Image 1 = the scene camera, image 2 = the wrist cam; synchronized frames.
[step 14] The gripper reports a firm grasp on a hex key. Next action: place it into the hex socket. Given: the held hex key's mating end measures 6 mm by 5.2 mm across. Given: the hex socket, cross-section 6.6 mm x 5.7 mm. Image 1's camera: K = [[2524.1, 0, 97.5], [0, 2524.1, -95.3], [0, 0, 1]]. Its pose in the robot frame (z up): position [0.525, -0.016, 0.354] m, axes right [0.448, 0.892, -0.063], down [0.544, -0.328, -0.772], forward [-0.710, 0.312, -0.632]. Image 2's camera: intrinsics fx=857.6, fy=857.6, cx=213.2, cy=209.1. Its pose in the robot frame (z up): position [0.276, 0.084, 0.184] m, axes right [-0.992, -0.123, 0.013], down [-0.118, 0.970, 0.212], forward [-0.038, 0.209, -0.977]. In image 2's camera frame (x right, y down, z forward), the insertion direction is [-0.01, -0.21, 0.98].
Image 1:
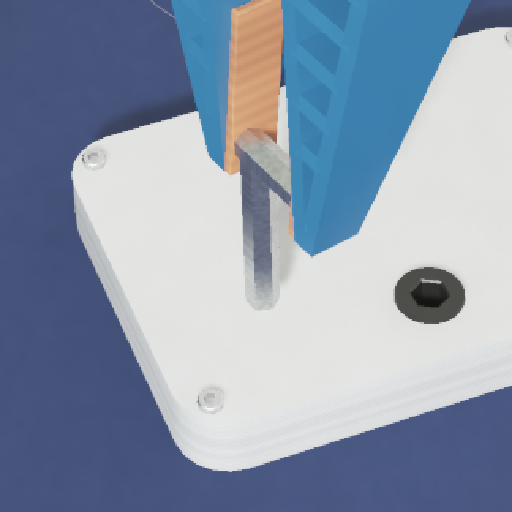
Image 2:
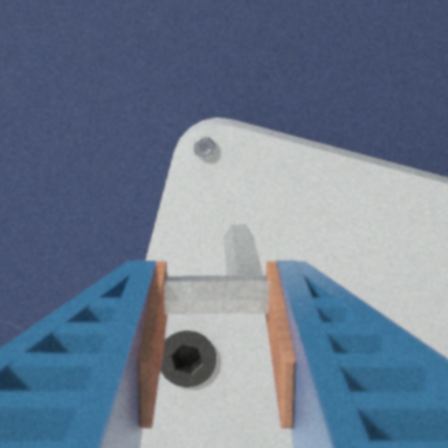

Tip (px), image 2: (238, 236)
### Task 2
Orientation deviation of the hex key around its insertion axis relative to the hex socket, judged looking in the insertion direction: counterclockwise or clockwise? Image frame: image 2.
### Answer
counterclockwise
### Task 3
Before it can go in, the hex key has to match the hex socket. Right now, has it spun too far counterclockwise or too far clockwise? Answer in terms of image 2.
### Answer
counterclockwise
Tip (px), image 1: (262, 300)
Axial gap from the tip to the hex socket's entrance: 0.84 cm
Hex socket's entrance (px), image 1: (429, 293)
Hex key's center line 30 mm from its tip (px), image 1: (258, 178)
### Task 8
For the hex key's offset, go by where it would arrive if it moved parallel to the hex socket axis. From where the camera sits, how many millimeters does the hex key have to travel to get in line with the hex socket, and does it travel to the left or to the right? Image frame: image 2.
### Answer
11.2 mm, to the left
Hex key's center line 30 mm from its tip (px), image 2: (246, 282)
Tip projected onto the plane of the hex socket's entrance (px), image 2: (237, 226)
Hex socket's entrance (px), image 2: (187, 360)
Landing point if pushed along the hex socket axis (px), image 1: (263, 332)
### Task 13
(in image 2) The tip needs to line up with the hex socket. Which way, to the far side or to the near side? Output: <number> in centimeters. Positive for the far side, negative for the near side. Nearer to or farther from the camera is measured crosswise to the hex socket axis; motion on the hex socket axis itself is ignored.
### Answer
+2.85
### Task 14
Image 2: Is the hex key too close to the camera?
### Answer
Yes.
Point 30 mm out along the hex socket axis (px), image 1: (433, 173)
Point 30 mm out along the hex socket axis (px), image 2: (184, 425)
